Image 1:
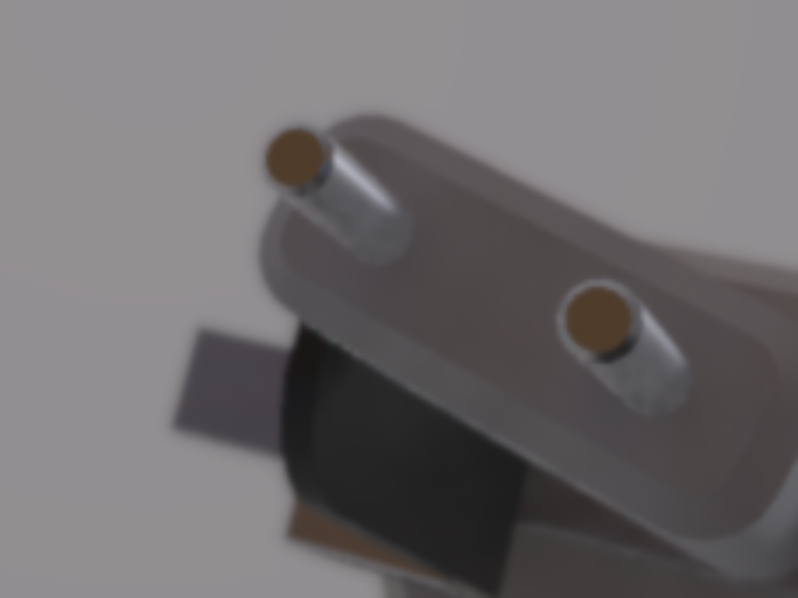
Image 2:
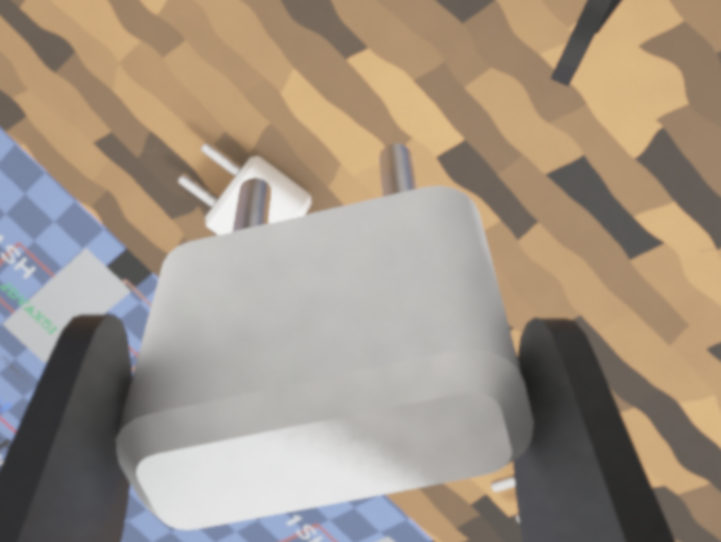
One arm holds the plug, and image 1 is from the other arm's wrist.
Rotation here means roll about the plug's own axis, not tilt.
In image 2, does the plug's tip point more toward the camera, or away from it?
Away

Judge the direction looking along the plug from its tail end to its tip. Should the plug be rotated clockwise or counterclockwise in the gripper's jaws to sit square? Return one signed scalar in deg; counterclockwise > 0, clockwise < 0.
-16

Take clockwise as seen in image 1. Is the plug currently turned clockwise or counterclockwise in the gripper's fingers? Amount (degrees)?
Clockwise, 16 degrees

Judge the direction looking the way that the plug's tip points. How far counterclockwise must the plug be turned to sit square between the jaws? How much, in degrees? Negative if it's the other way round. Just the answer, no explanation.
-16
